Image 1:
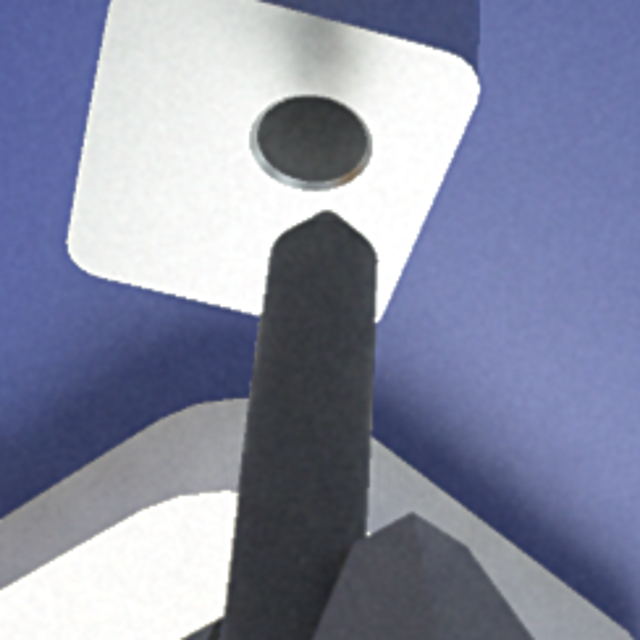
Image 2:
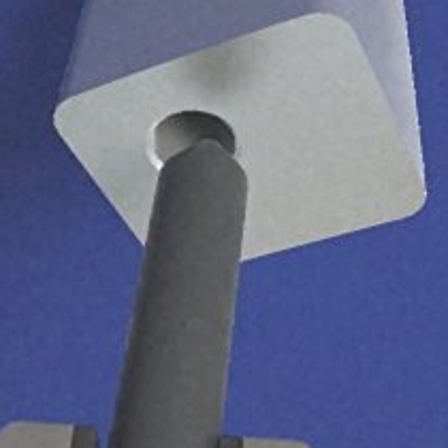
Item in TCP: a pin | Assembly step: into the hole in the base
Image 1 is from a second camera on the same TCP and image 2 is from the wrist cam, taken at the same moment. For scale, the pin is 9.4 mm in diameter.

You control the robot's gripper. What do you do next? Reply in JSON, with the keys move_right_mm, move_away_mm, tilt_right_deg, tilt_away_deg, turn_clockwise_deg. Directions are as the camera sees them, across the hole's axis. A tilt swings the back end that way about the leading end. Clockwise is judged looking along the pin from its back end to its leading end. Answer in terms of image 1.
{"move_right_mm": -2.4, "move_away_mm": -4.2, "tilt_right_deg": -2, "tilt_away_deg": 2, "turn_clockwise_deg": 0}
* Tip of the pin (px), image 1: (327, 219)
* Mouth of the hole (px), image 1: (311, 144)
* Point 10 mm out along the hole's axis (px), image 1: (298, 219)
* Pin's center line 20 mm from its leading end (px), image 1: (312, 386)
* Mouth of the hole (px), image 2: (193, 147)
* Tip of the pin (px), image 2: (208, 147)
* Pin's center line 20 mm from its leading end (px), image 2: (187, 286)
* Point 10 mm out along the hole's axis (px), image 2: (186, 208)
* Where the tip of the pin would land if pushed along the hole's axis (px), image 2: (211, 118)
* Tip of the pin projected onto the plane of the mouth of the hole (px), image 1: (332, 184)
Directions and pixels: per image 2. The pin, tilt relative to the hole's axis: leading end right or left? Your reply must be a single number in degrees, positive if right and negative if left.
2
